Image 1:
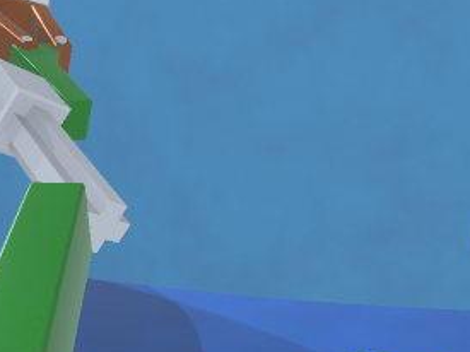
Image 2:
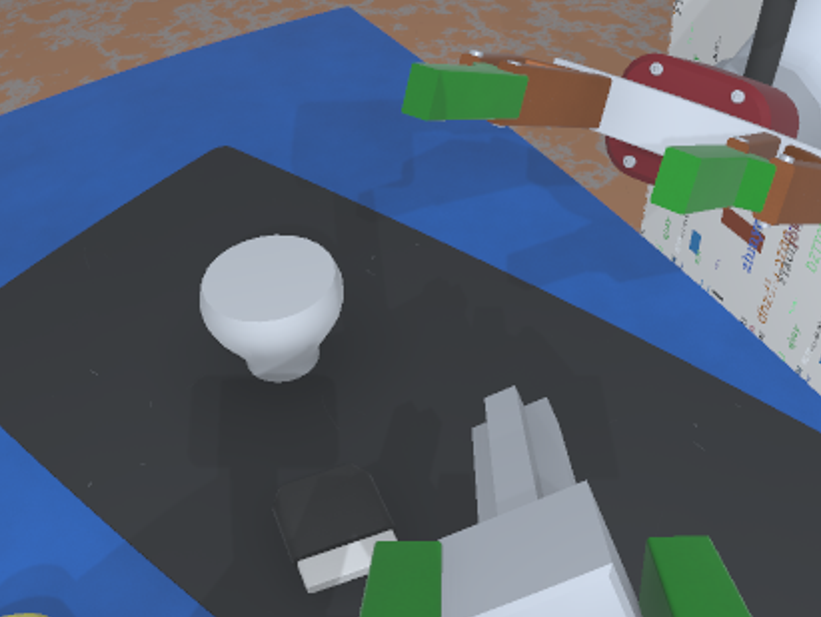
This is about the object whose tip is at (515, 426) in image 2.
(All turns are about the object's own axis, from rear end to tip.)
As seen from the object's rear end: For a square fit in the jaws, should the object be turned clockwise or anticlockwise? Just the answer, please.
Clockwise
